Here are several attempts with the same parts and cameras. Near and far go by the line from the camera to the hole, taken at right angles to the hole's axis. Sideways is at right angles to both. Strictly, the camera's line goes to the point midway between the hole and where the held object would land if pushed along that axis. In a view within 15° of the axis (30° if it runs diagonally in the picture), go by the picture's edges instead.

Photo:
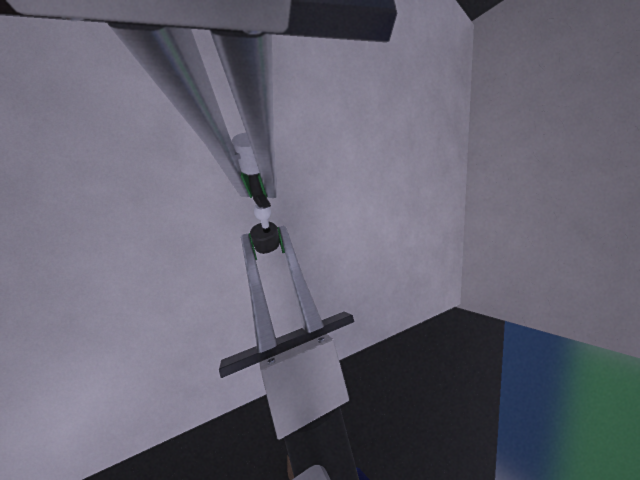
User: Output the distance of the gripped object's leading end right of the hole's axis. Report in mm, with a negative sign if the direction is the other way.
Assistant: 0.0
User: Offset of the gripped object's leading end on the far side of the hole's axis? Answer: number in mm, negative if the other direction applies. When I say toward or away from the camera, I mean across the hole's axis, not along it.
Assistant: 0.0
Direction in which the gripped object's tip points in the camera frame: [-0.05, 0.60, 0.80]

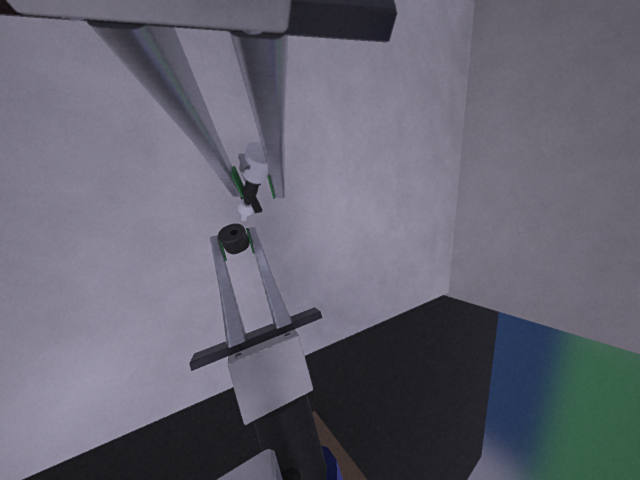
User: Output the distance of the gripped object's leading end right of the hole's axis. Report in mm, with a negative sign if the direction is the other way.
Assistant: 9.2
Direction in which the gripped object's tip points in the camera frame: [-0.41, 0.41, 0.81]

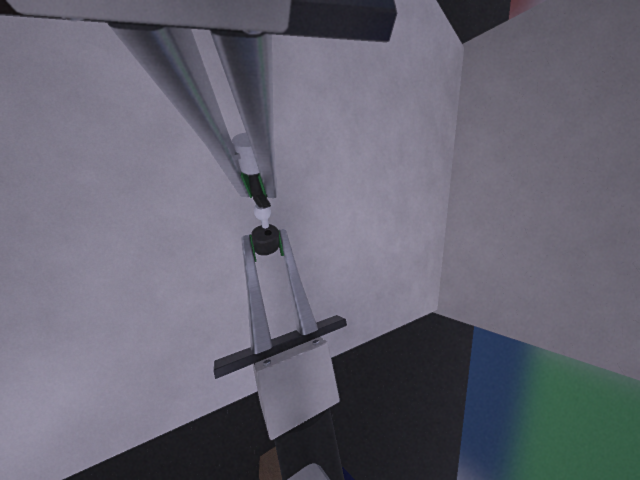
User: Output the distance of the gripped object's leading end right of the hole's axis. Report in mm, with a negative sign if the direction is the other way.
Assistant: -1.3
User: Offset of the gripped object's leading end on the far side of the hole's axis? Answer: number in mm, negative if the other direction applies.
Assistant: 0.6
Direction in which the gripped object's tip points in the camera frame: [-0.05, 0.60, 0.80]

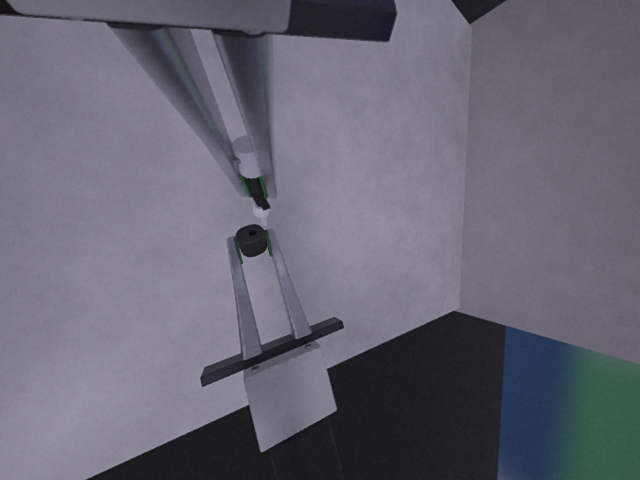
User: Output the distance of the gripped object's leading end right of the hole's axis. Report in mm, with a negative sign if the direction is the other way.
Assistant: 8.8
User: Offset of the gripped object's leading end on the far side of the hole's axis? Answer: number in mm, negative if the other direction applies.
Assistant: 4.0
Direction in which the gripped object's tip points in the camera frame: [-0.09, 0.52, 0.85]

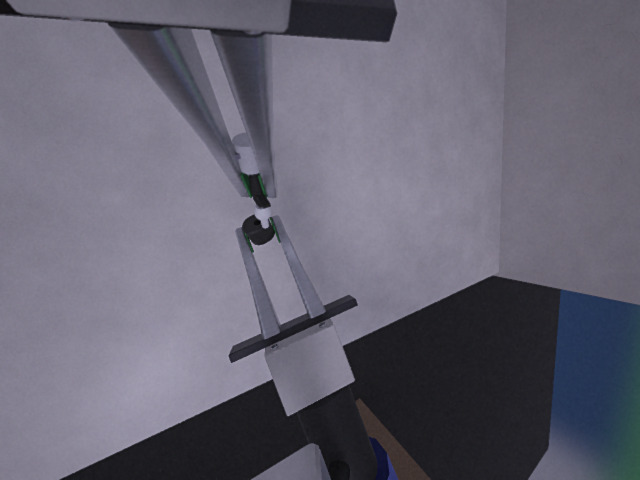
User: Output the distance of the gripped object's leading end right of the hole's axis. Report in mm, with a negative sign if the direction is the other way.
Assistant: 3.4
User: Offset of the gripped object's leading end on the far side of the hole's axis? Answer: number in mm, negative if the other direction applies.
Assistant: -6.7
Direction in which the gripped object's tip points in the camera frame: [-0.05, 0.60, 0.80]

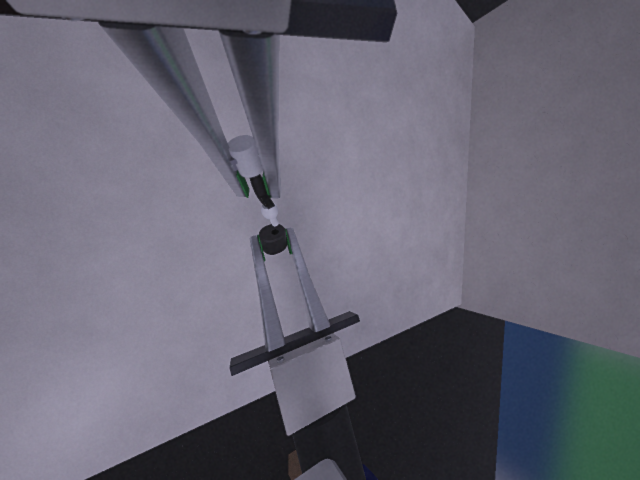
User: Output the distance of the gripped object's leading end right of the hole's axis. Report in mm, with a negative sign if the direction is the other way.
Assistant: 1.2
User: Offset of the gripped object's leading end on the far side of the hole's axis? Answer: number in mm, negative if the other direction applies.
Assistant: 0.2
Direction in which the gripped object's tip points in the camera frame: [0.09, 0.54, 0.84]

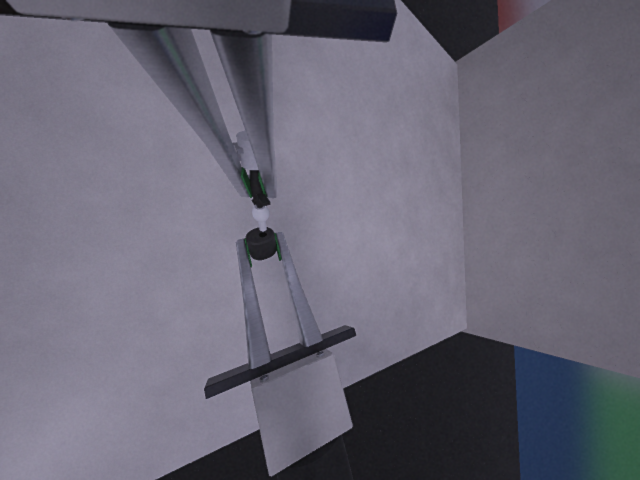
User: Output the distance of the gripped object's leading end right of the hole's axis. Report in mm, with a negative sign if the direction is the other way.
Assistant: 0.8
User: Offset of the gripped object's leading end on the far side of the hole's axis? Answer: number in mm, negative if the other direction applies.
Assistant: 2.3
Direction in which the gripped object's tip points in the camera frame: [-0.09, 0.69, 0.72]
